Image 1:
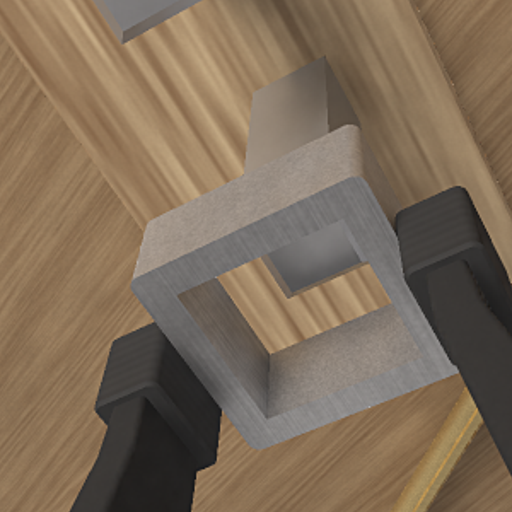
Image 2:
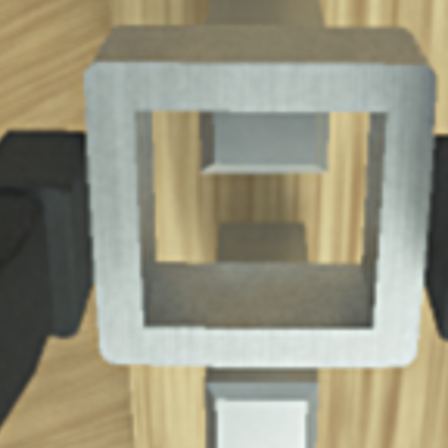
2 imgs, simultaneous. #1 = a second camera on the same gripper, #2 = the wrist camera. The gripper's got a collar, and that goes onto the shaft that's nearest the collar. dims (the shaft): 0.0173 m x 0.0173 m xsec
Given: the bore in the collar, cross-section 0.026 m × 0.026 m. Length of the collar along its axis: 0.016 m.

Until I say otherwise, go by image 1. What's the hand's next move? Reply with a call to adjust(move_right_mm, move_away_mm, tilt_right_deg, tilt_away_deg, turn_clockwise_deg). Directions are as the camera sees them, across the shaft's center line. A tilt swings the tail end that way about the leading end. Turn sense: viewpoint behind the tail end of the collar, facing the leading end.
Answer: adjust(1.0, 3.0, 0, 0, 0)
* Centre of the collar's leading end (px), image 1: (302, 265)
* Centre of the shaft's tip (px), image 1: (308, 248)
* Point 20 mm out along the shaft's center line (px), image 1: (308, 317)
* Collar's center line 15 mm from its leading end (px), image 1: (302, 321)
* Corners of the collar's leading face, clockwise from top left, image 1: (141, 223), (355, 119), (455, 304), (258, 386)
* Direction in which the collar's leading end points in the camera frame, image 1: [0.02, -0.57, 0.82]
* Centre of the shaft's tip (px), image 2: (264, 117)
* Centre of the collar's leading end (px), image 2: (260, 168)
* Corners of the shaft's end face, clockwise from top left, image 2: (213, 68), (316, 68), (314, 164), (214, 164)
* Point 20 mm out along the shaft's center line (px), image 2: (264, 176)
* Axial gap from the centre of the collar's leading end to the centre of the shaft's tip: 10.2 mm
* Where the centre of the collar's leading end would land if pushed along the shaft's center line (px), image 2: (260, 139)
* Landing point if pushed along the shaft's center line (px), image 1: (302, 232)

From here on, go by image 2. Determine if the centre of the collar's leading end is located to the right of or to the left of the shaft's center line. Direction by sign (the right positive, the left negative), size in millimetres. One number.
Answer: -0.6
